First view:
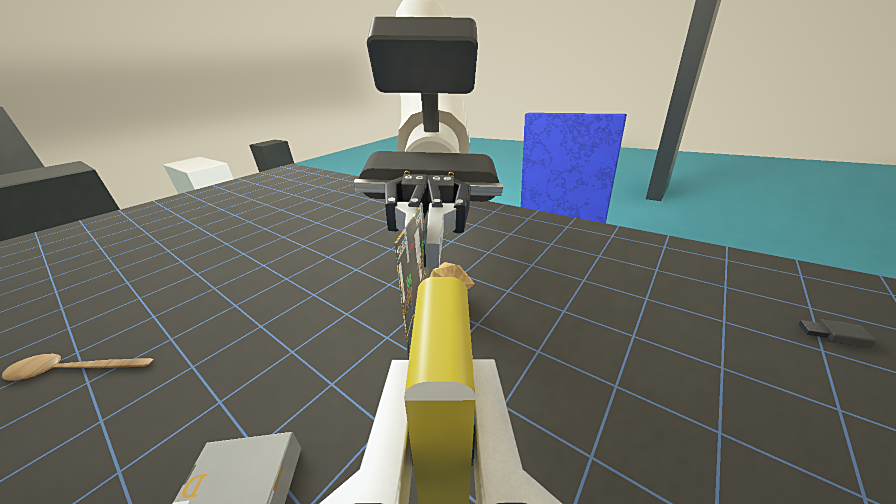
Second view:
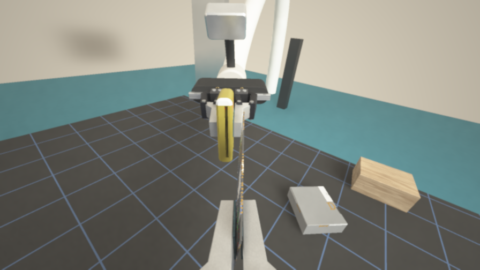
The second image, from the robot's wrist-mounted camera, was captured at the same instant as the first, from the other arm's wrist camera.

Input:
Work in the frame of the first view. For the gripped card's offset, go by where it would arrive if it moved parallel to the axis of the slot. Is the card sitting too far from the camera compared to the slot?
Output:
No

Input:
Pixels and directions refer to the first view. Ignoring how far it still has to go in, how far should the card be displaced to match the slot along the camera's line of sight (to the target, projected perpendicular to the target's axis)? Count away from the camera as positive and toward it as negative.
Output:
+4.0 mm

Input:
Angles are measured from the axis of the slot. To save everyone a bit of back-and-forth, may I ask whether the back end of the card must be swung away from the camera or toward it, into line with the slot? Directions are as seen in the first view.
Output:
Toward

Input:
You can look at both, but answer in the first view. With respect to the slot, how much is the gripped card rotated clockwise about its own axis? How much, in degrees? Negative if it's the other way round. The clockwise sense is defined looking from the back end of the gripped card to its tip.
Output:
3

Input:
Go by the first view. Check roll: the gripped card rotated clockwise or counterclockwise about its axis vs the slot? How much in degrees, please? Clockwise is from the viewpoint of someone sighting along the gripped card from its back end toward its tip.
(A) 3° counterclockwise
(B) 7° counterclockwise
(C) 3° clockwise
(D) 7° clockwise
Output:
C

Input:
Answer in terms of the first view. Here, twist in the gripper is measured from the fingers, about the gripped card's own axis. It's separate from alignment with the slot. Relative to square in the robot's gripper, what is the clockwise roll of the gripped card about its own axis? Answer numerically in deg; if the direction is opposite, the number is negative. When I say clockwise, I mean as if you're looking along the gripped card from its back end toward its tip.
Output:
5

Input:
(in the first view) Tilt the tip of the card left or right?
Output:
Right

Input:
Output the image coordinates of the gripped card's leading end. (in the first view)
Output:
[403, 311]

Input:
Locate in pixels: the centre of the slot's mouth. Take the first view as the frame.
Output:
[438, 353]

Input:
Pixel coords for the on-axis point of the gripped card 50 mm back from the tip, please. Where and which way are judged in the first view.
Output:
[418, 265]

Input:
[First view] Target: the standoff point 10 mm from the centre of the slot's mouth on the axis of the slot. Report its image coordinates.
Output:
[439, 332]

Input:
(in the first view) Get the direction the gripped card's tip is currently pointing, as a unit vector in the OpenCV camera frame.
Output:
[-0.03, 0.30, -0.95]

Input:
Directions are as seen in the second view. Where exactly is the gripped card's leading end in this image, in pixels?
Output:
[241, 136]

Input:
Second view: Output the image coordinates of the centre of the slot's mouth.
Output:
[226, 134]

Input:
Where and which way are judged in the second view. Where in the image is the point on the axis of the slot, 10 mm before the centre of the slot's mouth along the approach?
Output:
[225, 139]

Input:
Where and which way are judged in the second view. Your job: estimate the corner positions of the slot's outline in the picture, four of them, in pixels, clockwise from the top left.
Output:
[224, 106], [227, 106], [228, 157], [225, 157]

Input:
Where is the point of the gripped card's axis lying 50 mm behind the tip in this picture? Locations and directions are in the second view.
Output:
[239, 189]

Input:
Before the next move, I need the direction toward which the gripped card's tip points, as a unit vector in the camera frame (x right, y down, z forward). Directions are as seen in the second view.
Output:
[0.03, -0.69, 0.72]

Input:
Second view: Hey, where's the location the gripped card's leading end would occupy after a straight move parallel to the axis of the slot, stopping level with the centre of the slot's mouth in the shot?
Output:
[240, 129]

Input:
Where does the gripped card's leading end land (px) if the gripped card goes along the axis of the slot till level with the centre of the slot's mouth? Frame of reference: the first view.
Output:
[398, 342]

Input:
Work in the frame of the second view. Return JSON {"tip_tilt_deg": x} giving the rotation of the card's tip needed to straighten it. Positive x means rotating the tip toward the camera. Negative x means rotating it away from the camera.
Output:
{"tip_tilt_deg": -15}

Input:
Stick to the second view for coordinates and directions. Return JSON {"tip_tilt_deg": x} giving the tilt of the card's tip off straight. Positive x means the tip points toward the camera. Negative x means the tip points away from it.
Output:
{"tip_tilt_deg": 15}

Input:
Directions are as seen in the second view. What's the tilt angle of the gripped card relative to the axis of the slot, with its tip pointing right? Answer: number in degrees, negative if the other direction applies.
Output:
1

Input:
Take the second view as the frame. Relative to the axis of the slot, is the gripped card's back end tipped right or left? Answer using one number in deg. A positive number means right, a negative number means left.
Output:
-1

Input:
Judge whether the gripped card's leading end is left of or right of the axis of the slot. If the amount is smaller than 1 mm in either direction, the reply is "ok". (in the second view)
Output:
Right

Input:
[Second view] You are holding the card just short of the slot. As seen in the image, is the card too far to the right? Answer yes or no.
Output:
Yes
